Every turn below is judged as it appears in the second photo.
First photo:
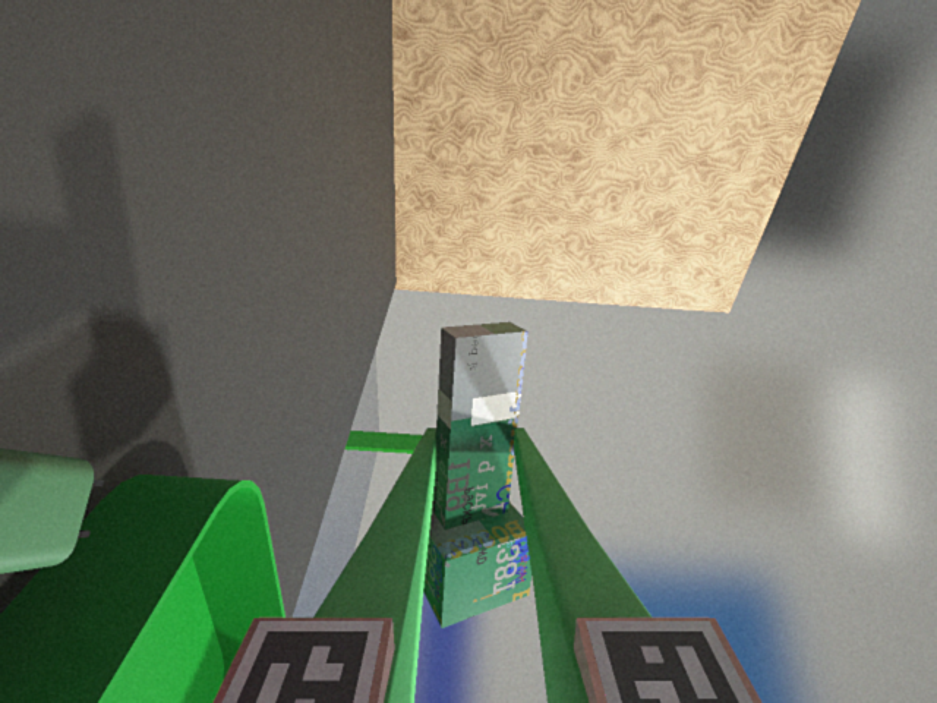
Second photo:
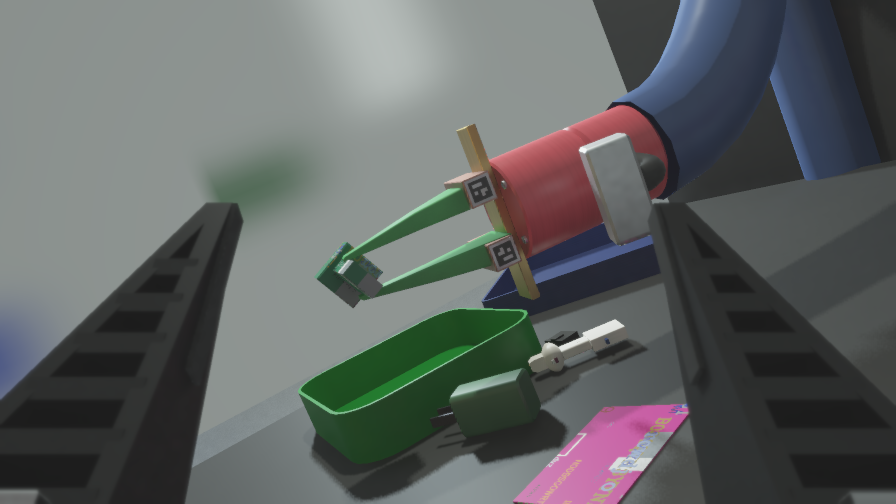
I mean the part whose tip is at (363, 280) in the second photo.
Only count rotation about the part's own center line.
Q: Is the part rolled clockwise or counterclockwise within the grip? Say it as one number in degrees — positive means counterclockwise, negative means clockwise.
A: 26.7

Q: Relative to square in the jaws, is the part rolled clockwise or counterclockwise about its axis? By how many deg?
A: Counterclockwise, 26.7°
